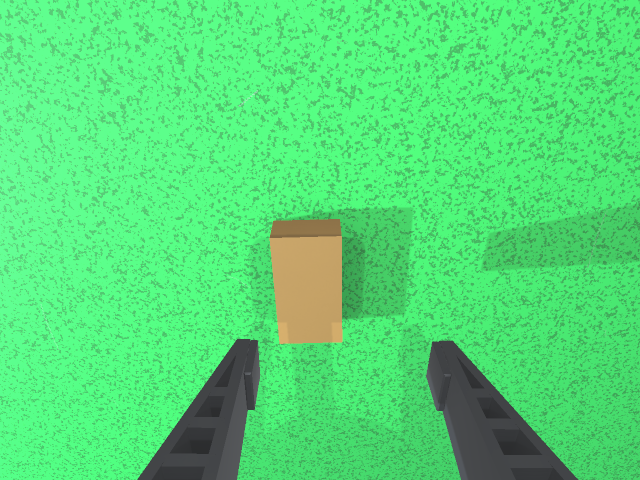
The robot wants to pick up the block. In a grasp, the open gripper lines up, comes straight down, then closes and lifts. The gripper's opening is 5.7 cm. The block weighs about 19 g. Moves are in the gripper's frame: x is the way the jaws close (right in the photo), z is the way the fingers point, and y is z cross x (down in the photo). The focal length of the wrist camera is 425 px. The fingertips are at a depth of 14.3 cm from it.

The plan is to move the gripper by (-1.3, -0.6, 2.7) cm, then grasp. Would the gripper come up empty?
Yes

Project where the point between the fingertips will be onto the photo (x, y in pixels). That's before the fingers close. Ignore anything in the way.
(306, 296)

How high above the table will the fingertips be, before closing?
2.1 cm
